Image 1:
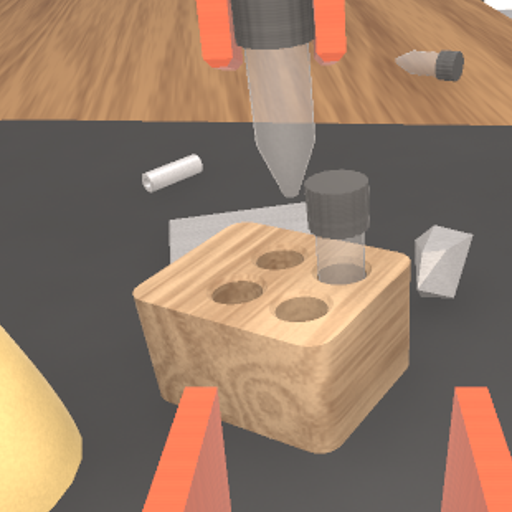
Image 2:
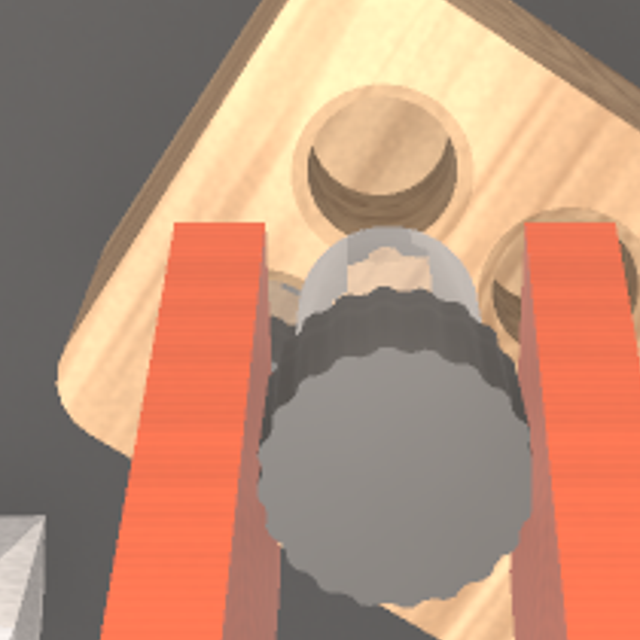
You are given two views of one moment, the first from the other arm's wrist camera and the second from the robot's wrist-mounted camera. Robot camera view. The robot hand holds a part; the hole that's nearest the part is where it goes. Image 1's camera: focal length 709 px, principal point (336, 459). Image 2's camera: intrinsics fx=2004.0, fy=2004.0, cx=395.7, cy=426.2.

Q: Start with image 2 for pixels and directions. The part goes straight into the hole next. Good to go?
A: Yes. It's lined up and straight, so push it straight in.
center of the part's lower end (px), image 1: (290, 194)
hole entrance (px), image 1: (301, 305)
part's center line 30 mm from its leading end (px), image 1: (273, 20)
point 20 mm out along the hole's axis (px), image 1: (292, 218)
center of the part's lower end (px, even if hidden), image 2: (385, 267)
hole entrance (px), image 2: (382, 175)
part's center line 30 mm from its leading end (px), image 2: (394, 428)
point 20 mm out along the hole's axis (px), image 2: (387, 247)
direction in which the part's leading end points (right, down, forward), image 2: [-0.02, -0.36, 0.93]
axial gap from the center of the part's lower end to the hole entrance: 25 mm
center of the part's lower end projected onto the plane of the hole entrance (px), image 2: (379, 175)
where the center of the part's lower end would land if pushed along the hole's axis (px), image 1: (302, 304)
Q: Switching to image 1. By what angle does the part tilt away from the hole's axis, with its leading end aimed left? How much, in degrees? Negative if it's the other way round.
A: 0
